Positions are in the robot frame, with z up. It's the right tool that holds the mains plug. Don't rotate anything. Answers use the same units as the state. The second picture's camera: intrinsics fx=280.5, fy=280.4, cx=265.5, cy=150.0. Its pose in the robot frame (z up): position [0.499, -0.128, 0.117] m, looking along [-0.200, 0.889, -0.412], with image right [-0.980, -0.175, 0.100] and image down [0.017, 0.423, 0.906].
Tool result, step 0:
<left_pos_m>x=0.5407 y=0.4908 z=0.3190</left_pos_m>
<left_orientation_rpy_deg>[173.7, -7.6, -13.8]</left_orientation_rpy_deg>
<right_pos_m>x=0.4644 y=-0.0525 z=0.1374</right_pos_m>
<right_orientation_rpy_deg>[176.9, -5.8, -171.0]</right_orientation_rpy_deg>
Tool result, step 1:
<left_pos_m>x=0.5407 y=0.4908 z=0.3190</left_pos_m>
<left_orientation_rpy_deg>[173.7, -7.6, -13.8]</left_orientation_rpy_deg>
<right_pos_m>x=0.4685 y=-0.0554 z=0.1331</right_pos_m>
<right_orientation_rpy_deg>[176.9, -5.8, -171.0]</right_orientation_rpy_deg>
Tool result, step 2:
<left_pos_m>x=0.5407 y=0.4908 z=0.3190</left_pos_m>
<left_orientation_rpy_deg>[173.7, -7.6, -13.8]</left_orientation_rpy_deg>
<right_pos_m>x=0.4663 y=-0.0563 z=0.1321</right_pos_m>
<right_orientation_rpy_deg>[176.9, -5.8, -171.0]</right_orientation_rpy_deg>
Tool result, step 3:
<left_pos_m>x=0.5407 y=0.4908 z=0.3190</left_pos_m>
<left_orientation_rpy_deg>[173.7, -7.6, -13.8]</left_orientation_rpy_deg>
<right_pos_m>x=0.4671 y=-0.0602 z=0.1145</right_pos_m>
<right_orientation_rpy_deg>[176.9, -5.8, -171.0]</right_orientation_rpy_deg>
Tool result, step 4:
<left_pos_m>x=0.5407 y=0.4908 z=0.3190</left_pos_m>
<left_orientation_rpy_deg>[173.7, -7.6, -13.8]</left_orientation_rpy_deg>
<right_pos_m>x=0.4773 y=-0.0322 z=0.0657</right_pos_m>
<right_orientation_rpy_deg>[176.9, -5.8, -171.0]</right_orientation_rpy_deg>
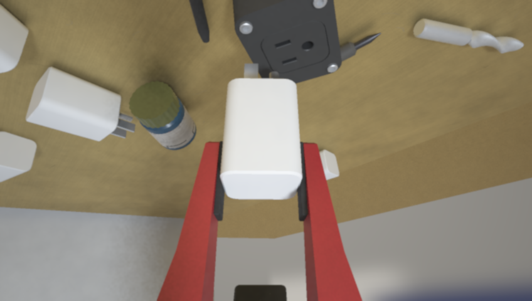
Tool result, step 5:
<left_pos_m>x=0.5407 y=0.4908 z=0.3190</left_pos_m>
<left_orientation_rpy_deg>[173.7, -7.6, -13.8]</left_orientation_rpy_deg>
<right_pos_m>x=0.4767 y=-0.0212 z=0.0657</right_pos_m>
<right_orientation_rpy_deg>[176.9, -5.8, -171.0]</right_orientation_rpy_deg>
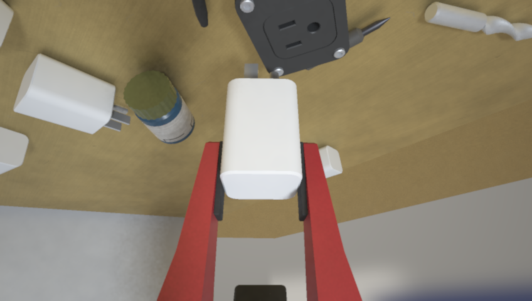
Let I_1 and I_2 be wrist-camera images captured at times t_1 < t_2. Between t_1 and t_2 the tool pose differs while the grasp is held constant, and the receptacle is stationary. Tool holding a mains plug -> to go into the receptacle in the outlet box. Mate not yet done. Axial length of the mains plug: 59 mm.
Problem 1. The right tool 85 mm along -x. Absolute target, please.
x=0.3917 y=-0.0212 z=0.0657
